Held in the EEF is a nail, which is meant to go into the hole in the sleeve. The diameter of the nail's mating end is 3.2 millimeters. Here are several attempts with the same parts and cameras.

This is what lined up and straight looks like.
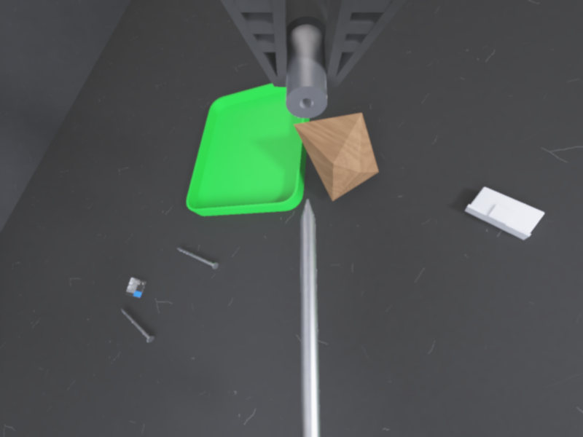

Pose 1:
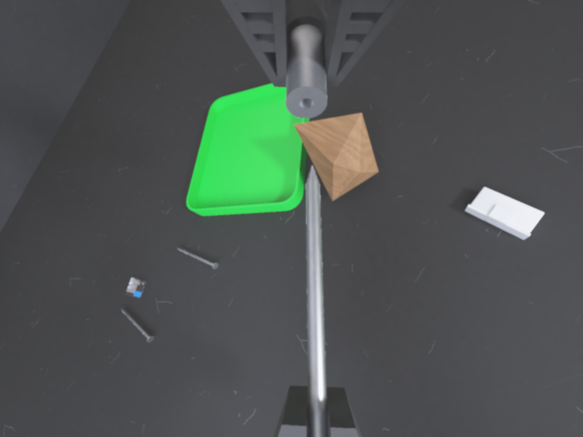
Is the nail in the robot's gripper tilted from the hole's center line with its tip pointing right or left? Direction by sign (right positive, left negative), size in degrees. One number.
0

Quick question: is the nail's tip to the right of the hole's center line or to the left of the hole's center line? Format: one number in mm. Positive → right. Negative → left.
+1.2

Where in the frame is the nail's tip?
(312, 166)

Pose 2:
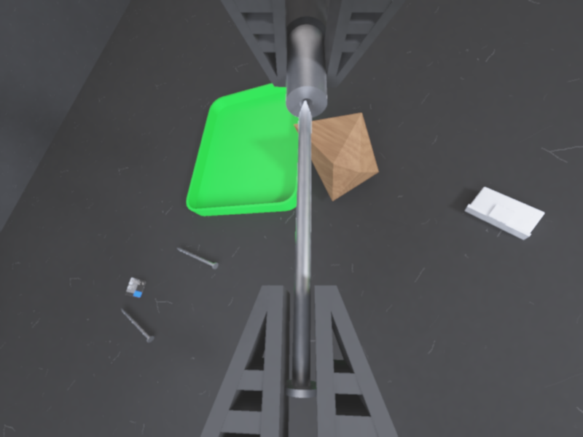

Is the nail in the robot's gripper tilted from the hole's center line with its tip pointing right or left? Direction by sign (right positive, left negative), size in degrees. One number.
+1

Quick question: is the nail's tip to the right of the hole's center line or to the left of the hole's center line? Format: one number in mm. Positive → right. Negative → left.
-0.3

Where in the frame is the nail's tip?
(305, 101)

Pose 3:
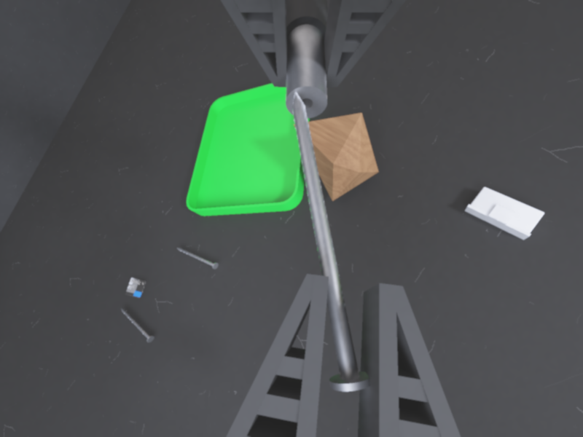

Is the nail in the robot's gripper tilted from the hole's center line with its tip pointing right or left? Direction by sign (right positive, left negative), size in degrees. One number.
-9

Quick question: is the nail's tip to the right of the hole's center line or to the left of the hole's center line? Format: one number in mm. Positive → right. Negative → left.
-2.8

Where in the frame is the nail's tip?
(295, 92)

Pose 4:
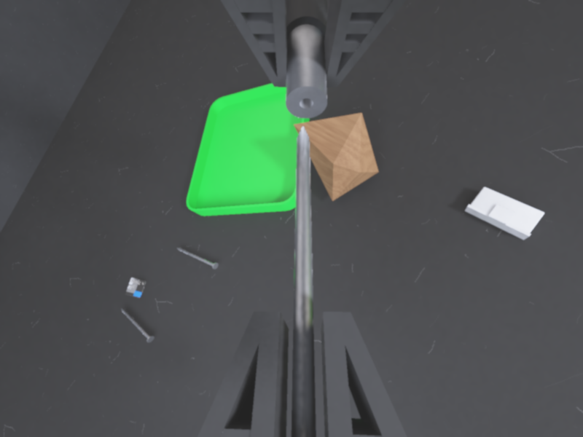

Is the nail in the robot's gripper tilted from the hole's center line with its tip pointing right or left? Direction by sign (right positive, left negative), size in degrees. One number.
0

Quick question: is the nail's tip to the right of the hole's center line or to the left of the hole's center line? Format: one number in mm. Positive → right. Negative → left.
-1.0

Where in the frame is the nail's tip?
(302, 127)

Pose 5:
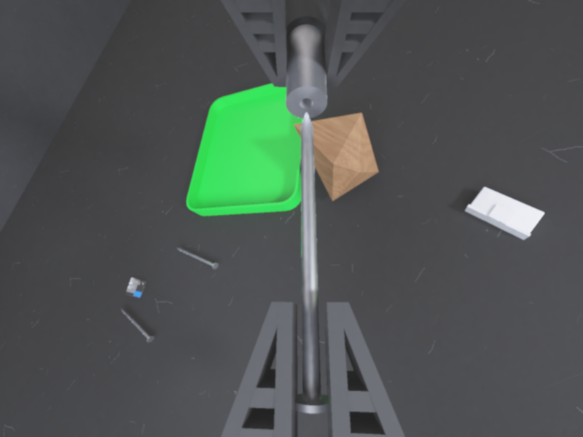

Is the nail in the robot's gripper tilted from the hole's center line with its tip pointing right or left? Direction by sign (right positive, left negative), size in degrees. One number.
0

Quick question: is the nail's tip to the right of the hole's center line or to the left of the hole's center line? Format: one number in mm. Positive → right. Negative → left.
0.0

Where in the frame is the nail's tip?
(306, 112)

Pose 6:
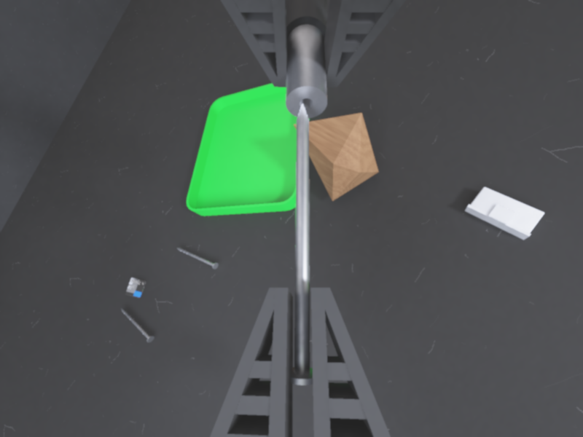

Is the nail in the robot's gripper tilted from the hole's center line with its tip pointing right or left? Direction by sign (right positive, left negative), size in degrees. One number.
0

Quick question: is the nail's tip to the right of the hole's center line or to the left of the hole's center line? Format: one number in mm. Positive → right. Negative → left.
-1.0

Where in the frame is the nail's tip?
(302, 104)

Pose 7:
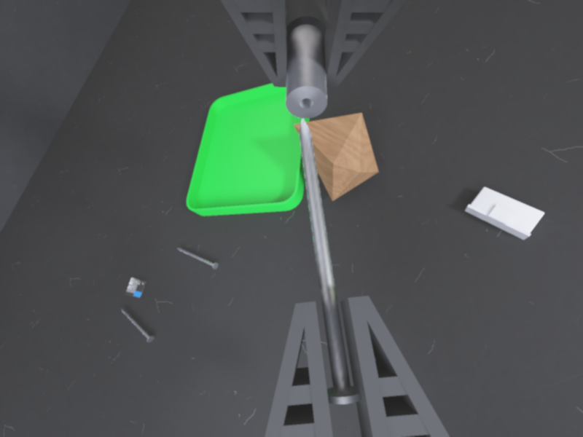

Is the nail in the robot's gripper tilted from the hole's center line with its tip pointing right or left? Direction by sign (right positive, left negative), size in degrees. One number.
-6

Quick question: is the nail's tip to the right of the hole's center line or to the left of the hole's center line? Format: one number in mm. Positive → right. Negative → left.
-1.0

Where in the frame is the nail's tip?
(302, 119)
